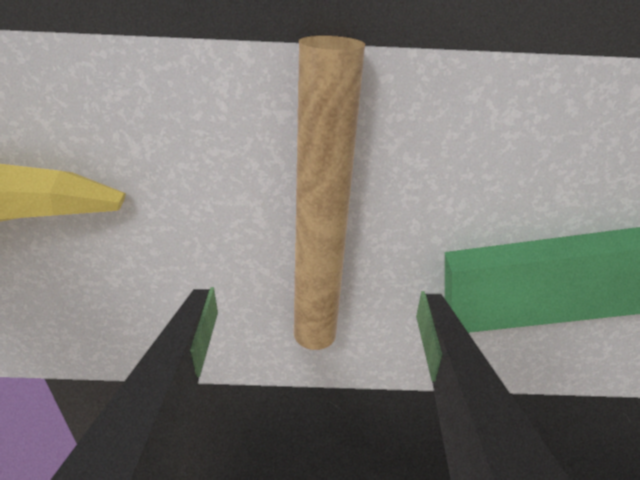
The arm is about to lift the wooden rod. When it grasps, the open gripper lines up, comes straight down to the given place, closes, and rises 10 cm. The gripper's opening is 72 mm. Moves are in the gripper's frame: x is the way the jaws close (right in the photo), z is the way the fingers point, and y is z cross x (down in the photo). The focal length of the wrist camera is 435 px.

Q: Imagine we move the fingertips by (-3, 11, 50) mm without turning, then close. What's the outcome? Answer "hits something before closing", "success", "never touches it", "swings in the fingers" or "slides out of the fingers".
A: success
